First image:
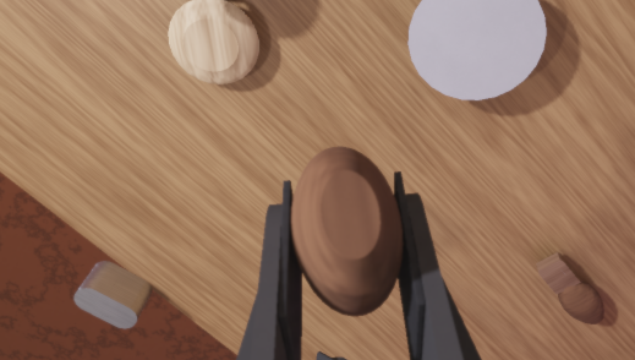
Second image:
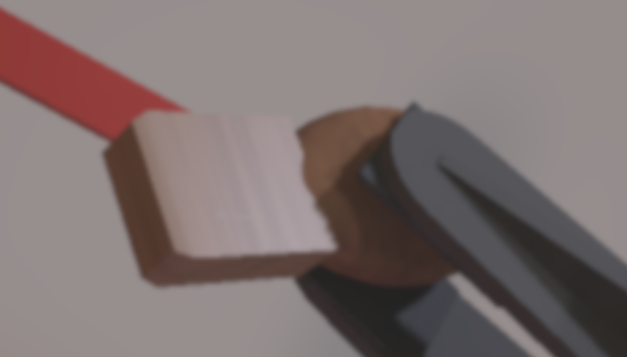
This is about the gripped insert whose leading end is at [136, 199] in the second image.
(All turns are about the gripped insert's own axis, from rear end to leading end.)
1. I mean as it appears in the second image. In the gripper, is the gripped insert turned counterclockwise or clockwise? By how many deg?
clockwise, 6 degrees
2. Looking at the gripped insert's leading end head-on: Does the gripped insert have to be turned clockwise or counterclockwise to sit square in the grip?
counterclockwise
